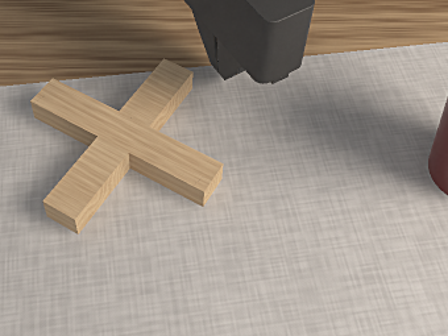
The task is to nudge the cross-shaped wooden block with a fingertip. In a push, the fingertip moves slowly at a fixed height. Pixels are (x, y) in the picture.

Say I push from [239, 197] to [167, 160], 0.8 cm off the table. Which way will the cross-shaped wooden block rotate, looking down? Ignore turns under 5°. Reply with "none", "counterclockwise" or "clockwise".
none

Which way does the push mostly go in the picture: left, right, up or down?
left
